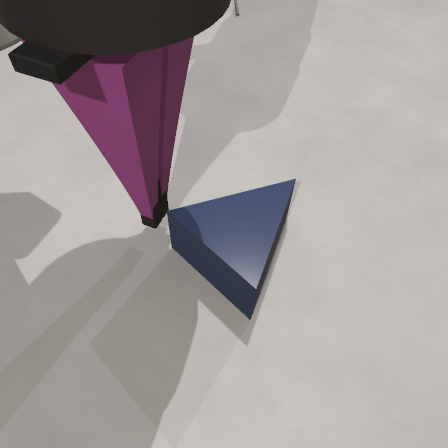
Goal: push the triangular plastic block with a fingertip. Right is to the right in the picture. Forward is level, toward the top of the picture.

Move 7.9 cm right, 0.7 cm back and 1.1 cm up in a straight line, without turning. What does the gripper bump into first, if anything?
The triangular plastic block
